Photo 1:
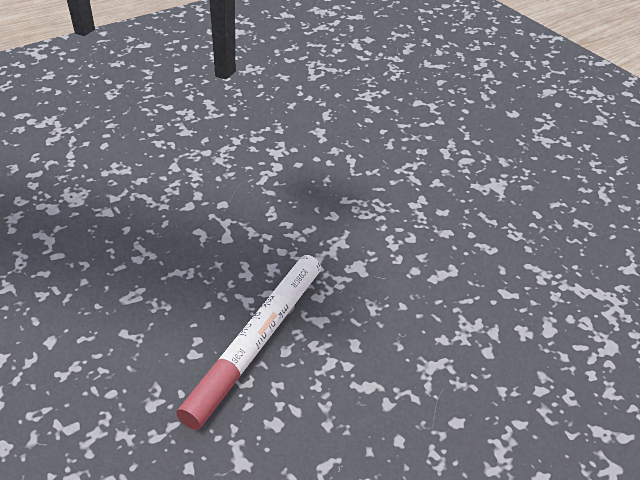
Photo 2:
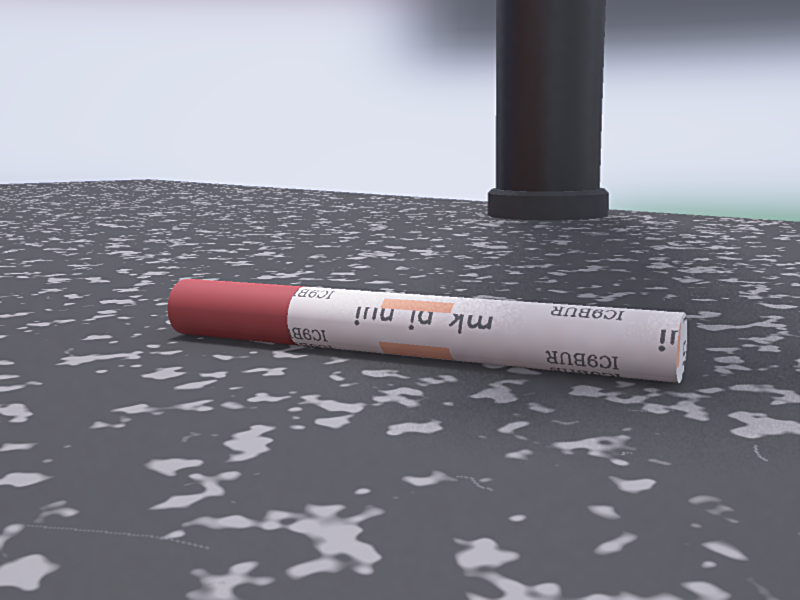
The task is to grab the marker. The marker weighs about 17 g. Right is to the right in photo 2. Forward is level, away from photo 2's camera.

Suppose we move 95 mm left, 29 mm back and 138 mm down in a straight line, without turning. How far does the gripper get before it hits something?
All the way
